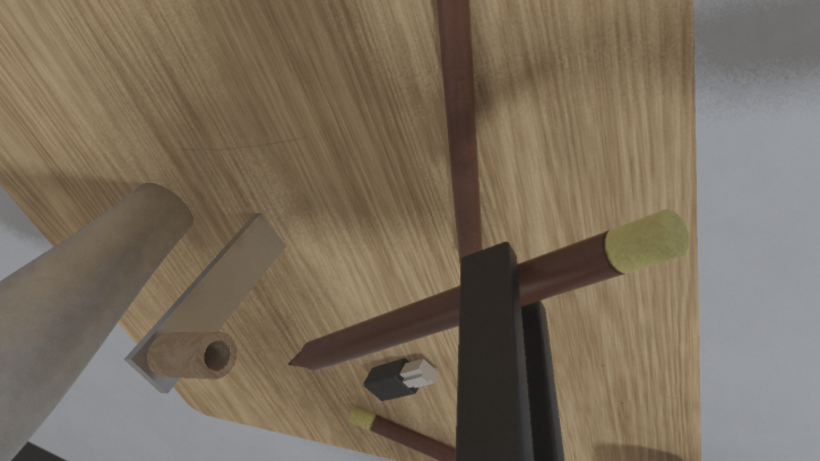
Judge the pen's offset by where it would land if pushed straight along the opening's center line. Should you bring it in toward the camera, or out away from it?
In toward the camera
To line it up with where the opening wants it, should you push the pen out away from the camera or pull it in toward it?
Pull in
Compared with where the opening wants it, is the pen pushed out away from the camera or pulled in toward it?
Pushed out
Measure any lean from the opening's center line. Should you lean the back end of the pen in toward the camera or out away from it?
away
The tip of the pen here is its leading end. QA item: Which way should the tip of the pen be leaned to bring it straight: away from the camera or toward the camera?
The tip should be leaned 14° toward the camera.
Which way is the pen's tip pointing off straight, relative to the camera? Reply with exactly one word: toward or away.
away
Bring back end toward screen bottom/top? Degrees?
Toward screen bottom, 10°
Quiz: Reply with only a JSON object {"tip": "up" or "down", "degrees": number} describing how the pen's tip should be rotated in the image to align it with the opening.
{"tip": "up", "degrees": 10}
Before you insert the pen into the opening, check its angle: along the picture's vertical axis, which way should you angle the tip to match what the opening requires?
Up
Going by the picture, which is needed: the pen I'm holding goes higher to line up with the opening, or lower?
higher
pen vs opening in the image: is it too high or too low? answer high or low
low
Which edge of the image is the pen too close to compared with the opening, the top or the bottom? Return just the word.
bottom
